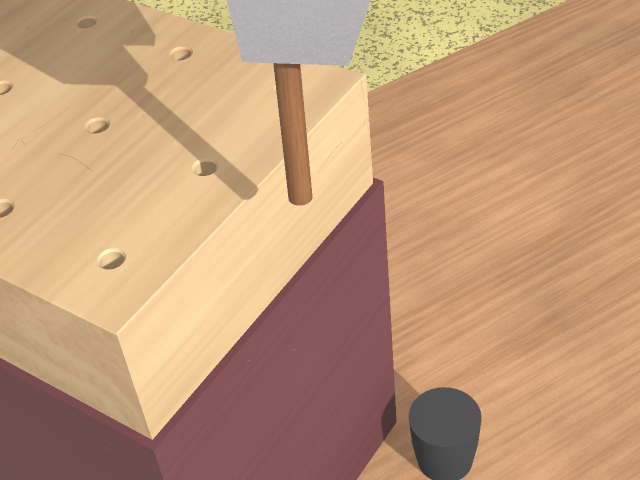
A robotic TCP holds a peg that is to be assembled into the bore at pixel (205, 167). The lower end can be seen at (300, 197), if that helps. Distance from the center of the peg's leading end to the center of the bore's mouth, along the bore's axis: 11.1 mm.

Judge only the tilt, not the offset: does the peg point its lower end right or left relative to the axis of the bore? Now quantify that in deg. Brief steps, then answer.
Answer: Lower end at (300, 197)
20 mm back along its center line: (291, 109)
If it were straight, that would be at (289, 113)
The difference has a component of 2.8 px right
At about 5.72 px/mm, that's 2.8 / 5.72 = 0.5 mm
Its upper end leans asin(0.5 / 20) = 1° that way, so its lower end points left
Answer: Left, 1°
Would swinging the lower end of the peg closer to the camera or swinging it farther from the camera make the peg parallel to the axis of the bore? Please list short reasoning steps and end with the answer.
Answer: Lower end at (300, 197)
20 mm back along its center line: (291, 109)
If it were straight, that would be at (289, 113)
The difference has a component of 3.8 px farther from the camera
At about 3.55 px/mm, that's 3.8 / 3.55 = 1.1 mm
Its upper end leans asin(1.1 / 20) = 3° that way, so its lower end points closer to the camera
Answer: Farther
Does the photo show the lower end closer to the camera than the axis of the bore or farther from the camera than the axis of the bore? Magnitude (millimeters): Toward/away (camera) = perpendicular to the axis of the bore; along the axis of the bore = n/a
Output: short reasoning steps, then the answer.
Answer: Lower end at (300, 197), bore at (205, 167)
Gap along the axis ≈ 11.1 mm
Pushed straight in, it lands at (305, 239)
Its miss has a component of 88.3 px closer to the camera
Scale that way ≈ 3.32 px/mm
Offset = 88.3 / 3.32 = 26.6 mm
Answer: Closer, 26.6 mm
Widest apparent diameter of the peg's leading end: 24 px
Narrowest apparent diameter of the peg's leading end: 15 px
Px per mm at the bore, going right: 4.7
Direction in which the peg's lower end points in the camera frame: [0.07, 0.74, 0.67]
